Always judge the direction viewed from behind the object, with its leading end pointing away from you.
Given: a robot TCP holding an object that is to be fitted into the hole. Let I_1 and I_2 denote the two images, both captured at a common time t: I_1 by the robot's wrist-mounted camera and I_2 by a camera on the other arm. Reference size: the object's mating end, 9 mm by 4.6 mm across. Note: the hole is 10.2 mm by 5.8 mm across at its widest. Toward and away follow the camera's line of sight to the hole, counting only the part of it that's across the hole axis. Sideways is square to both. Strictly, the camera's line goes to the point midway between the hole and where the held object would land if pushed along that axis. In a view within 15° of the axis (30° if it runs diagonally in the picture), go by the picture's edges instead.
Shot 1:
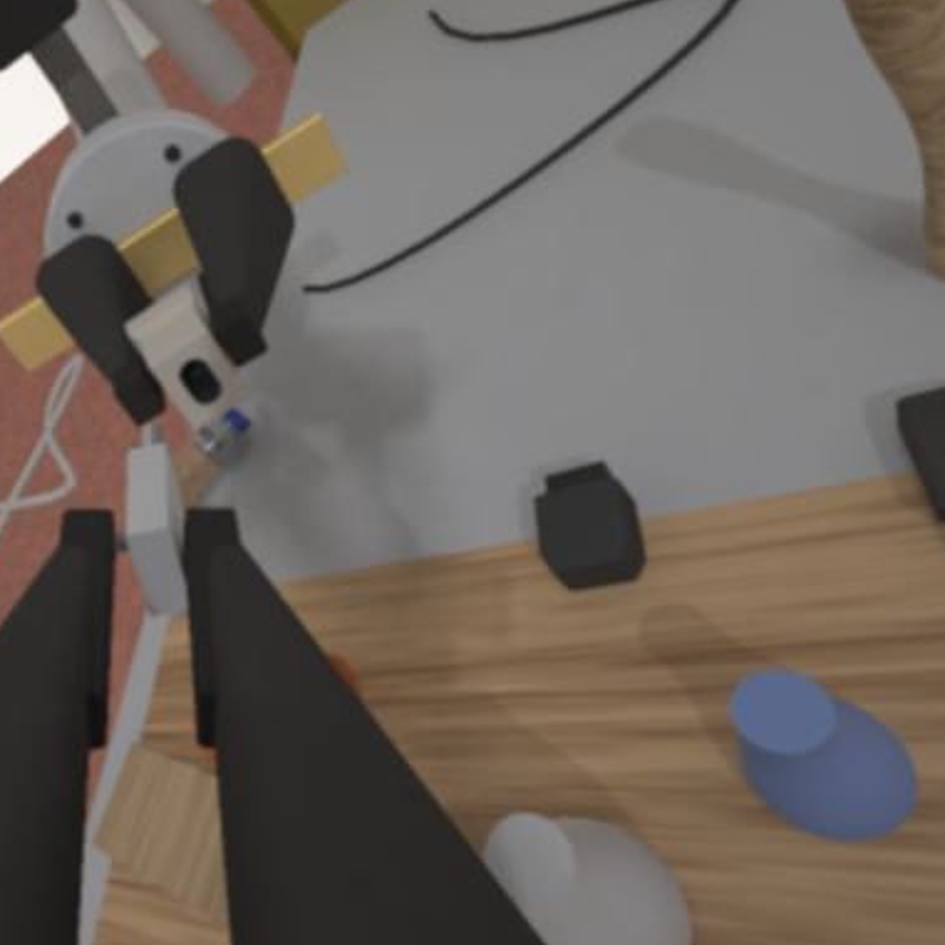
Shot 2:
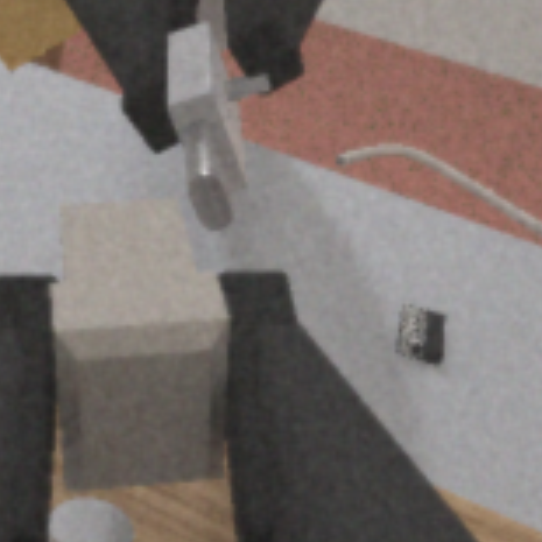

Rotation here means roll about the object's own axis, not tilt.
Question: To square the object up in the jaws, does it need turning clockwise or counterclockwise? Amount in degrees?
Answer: Clockwise, 13°
